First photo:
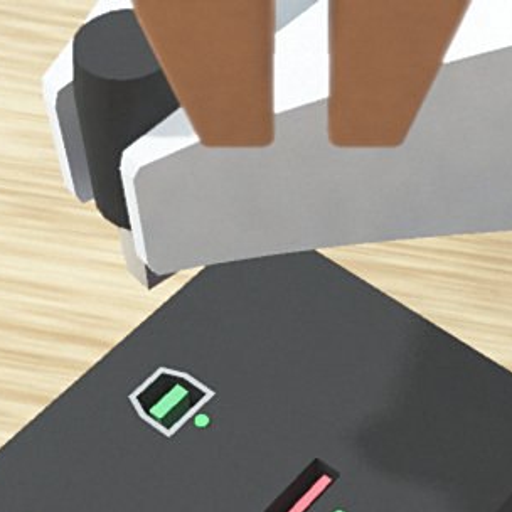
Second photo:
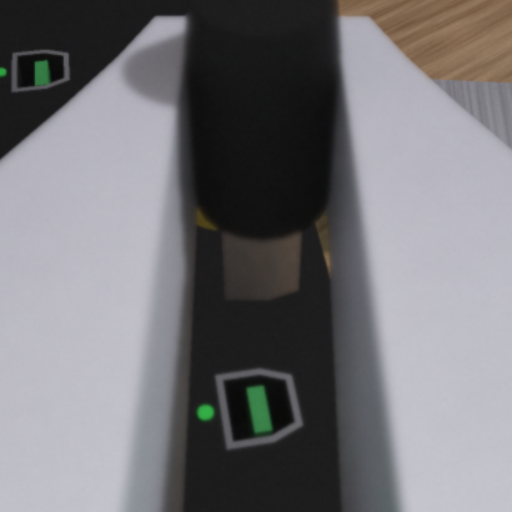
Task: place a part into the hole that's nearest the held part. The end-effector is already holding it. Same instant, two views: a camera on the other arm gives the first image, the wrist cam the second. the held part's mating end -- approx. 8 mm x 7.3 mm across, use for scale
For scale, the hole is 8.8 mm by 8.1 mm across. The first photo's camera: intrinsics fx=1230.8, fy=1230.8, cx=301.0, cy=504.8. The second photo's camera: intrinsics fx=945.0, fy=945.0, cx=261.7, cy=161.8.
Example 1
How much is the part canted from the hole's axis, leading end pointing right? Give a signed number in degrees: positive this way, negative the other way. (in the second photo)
0
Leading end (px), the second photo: (261, 269)
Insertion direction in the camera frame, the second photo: [0.00, 0.69, 0.72]
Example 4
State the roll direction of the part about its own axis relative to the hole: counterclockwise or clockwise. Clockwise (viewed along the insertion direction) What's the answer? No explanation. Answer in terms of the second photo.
Clockwise
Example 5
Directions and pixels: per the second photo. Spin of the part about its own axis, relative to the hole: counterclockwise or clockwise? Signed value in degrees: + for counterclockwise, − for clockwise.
-10
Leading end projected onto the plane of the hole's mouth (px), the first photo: (174, 392)
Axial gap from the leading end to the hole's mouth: 30 mm
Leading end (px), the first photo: (156, 260)
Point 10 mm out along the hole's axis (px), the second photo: (259, 362)
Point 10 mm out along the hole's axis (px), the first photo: (162, 358)
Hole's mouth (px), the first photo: (168, 398)
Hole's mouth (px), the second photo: (259, 405)
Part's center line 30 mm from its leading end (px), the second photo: (262, 39)
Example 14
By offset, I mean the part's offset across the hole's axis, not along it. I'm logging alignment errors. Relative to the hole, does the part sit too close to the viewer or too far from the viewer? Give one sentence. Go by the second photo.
It sits too close to the viewer.
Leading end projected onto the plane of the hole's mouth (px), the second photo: (260, 415)
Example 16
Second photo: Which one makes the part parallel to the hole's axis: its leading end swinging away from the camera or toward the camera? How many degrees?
0°
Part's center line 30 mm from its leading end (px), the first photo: (130, 79)
